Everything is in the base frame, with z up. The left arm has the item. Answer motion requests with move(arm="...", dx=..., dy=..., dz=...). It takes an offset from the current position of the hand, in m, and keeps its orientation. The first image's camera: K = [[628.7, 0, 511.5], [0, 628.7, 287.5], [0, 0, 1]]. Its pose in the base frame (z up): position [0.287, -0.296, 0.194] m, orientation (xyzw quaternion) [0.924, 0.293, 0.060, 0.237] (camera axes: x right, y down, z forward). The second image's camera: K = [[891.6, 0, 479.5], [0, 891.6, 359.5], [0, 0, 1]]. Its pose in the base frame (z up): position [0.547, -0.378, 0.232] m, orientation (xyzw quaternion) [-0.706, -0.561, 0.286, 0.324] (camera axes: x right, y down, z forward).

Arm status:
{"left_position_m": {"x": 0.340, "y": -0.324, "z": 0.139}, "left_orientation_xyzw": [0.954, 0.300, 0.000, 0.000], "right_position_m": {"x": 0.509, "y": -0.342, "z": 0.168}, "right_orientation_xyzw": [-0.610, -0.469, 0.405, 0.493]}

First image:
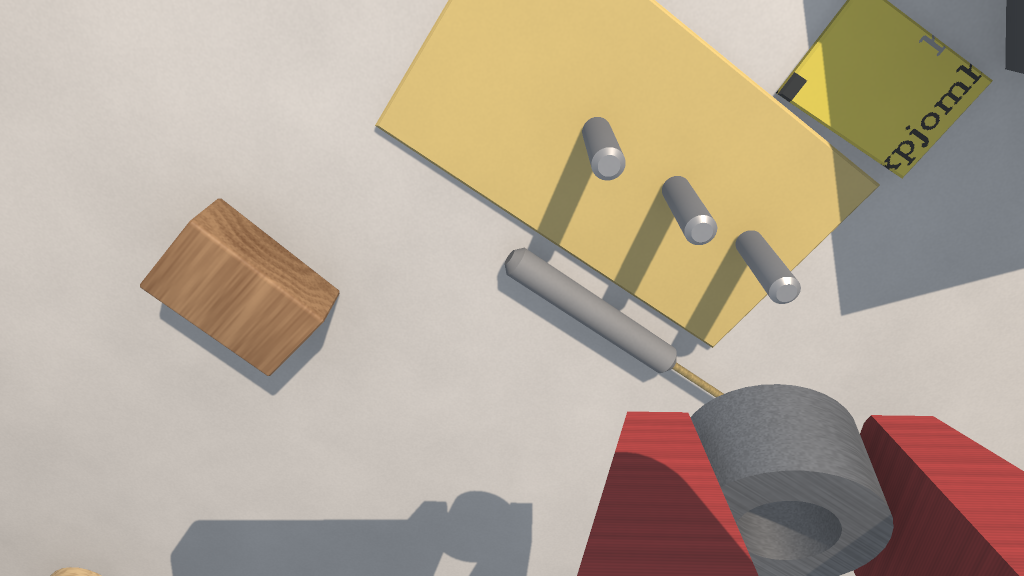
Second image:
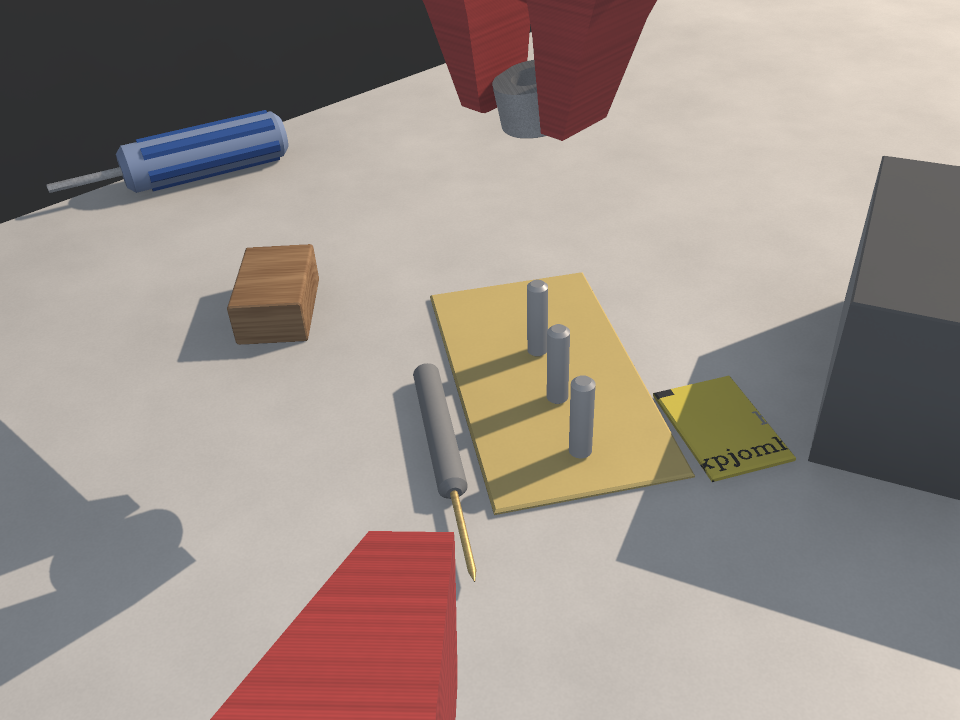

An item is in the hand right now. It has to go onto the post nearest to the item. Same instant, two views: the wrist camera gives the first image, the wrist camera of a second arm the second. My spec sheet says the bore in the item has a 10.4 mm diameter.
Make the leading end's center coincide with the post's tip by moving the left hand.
move(arm="left", dx=0.006, dy=0.004, dz=-0.063)
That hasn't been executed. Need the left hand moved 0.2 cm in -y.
move(arm="left", dx=0.000, dy=-0.002, dz=0.000)
